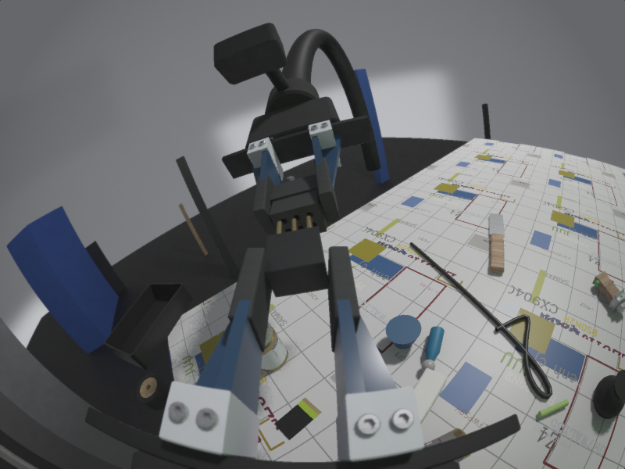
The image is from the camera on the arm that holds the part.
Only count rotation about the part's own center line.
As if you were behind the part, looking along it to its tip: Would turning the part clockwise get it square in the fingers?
yes
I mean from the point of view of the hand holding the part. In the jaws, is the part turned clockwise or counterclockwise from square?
counterclockwise
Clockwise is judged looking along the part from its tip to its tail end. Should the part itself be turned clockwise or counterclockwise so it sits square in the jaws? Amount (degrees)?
counterclockwise, 8 deg
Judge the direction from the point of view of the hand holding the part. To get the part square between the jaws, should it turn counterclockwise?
no
